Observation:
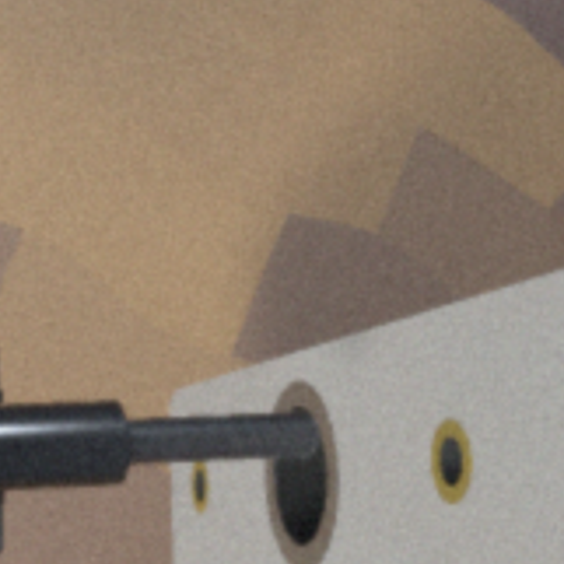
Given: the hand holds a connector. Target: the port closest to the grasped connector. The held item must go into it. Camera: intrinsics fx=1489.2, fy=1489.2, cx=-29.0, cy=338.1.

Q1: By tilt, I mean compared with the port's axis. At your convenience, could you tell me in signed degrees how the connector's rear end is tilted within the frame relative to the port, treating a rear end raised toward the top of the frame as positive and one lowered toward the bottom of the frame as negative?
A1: -2.4°
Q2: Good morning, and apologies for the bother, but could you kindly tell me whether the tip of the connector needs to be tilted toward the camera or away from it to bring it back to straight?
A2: Toward
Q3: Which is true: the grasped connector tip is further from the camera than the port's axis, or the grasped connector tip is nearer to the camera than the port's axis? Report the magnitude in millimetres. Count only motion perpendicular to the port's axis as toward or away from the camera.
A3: further, 5.0 mm
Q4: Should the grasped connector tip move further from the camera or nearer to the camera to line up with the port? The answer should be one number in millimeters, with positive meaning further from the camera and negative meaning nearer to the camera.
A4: -5.0
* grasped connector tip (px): [313, 433]
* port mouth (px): [451, 461]
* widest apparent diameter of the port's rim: 51 px
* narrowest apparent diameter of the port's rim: 25 px
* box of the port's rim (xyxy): [438, 435, 463, 486]
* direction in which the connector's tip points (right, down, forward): [0.98, -0.03, 0.21]
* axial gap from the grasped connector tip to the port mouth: 10.3 mm
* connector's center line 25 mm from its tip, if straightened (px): [34, 433]
